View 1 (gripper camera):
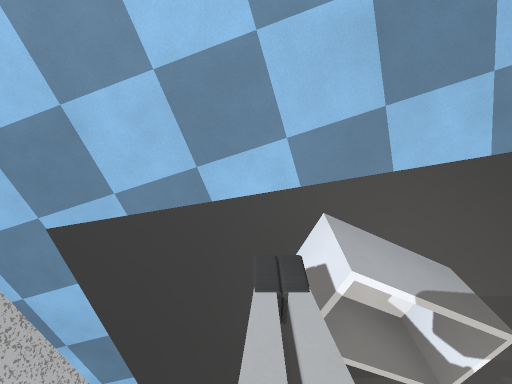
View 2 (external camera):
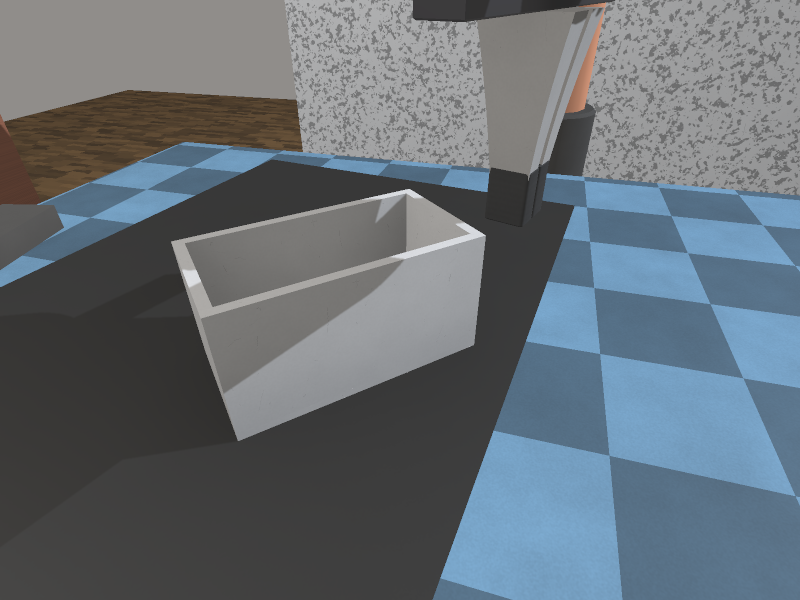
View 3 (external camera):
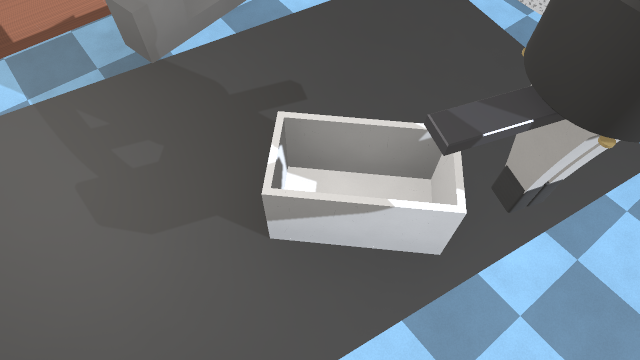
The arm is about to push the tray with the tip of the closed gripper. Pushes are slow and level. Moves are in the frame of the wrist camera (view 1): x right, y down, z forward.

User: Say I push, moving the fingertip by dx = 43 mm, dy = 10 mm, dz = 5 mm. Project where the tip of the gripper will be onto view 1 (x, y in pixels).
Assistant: (367, 288)

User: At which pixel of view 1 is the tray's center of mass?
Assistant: (379, 296)

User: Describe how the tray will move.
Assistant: It slides, and turns clockwise by about 10° (seen from above).

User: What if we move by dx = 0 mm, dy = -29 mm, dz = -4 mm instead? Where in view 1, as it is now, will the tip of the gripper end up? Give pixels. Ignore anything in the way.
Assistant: (277, 205)

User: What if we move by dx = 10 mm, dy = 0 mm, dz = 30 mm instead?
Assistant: (290, 253)
